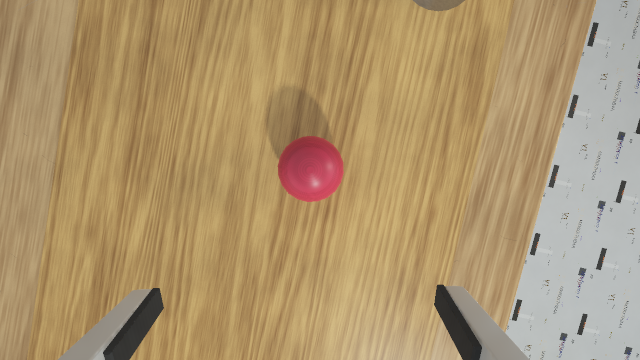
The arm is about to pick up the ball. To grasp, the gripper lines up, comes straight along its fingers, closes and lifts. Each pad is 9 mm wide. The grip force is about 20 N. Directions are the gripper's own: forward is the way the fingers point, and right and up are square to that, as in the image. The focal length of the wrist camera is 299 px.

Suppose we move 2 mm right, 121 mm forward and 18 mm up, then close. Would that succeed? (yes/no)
yes

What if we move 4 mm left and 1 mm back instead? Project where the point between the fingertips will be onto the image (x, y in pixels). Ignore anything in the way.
[287, 297]

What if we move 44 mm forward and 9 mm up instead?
[303, 216]

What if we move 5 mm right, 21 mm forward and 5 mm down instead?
[314, 270]
